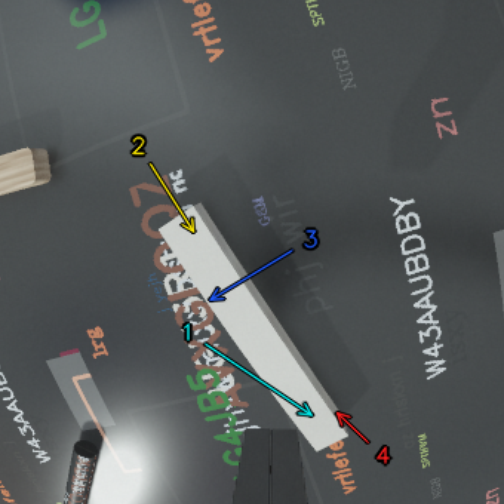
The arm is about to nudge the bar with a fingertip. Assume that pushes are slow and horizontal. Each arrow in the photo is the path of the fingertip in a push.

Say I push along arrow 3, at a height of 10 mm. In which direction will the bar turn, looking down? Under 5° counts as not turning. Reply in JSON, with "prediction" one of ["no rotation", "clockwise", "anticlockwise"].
{"prediction": "anticlockwise"}
